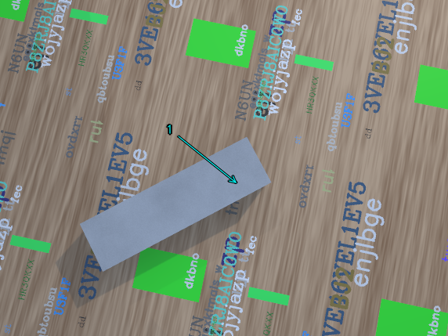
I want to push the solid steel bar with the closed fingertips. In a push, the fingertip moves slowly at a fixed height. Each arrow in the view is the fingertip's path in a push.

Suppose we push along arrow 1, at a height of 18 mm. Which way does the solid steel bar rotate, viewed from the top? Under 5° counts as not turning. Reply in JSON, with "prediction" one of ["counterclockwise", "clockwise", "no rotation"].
{"prediction": "clockwise"}
